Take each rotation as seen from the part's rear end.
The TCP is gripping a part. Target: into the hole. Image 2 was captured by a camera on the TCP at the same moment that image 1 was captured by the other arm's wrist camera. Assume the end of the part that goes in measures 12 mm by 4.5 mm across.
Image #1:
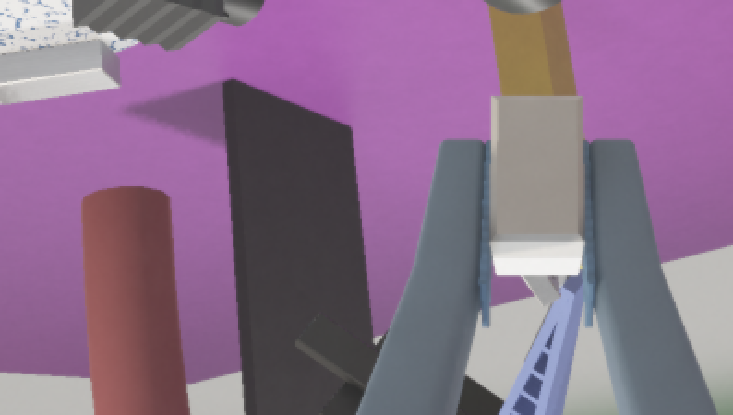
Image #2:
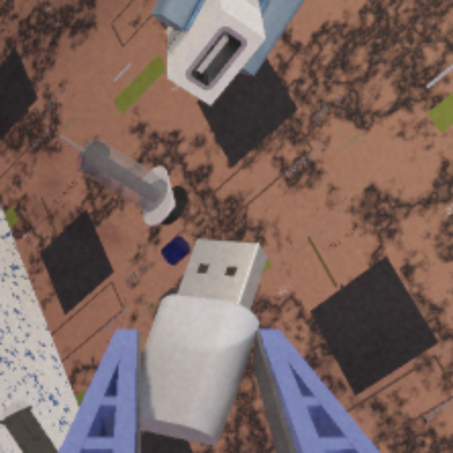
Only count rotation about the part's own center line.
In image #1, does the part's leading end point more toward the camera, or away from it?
Toward
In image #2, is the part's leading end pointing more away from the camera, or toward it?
Away
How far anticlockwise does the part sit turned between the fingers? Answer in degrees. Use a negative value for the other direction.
+28
